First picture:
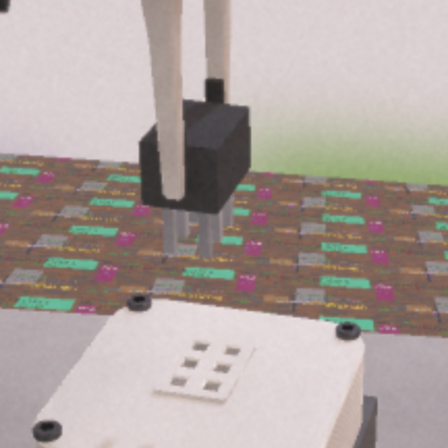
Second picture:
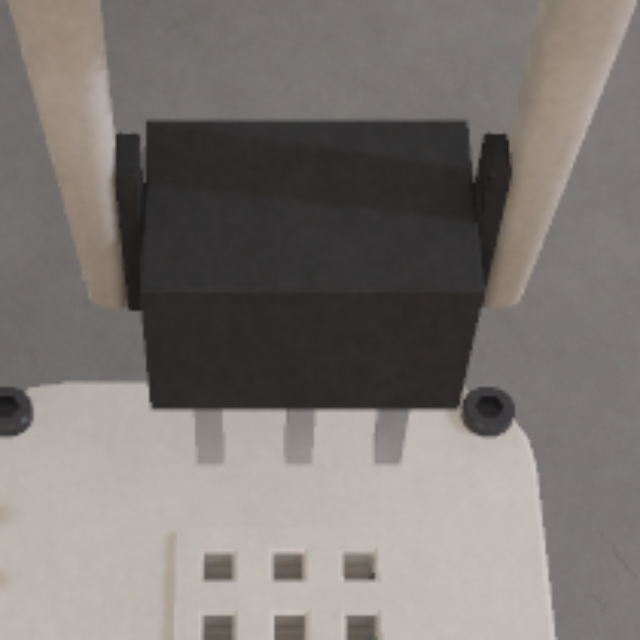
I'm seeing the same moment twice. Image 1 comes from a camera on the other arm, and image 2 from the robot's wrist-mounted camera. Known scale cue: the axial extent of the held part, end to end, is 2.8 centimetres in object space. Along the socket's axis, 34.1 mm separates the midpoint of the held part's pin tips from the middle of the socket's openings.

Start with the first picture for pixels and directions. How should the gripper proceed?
It's lined up and straight, so slide it straight in.

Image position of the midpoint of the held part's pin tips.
(199, 237)

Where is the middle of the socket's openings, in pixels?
(205, 365)

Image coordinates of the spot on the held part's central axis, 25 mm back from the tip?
(196, 135)

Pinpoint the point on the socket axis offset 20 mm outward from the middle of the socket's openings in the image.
(203, 291)

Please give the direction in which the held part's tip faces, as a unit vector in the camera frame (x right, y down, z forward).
[-0.04, 0.87, 0.50]

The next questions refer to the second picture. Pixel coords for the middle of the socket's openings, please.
(289, 595)

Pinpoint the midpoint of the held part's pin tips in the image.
(297, 416)

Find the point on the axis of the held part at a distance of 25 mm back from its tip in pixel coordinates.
(308, 227)

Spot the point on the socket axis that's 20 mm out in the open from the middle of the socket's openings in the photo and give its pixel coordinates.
(294, 501)

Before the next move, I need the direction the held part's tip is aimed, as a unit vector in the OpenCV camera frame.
[0.00, 0.46, 0.89]

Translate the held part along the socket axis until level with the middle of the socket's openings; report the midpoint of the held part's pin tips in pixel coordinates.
(287, 592)

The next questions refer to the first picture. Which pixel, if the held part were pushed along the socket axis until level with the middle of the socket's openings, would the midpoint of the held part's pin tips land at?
(203, 365)

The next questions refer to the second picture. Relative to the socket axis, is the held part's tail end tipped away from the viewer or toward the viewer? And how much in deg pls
0 deg
